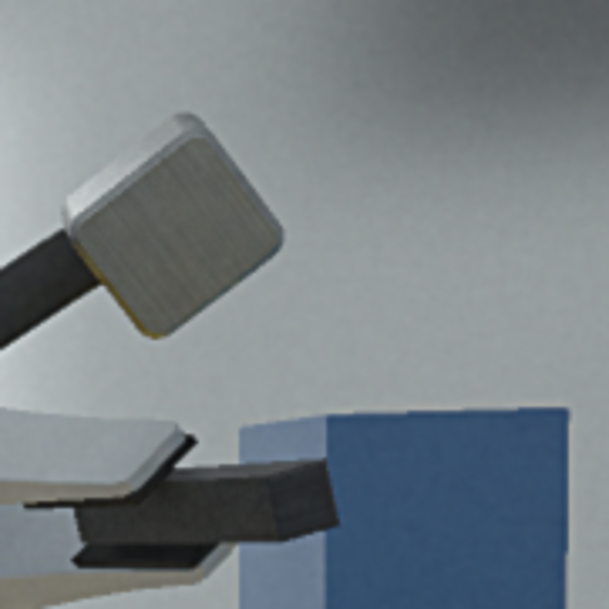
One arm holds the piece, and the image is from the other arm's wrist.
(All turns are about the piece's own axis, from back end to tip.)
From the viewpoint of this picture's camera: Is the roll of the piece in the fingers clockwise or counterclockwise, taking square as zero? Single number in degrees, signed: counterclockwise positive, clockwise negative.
-29
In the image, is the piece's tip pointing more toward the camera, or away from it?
Toward
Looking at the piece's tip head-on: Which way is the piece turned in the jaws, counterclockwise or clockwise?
Clockwise
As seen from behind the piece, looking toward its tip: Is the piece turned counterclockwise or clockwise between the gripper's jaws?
Counterclockwise
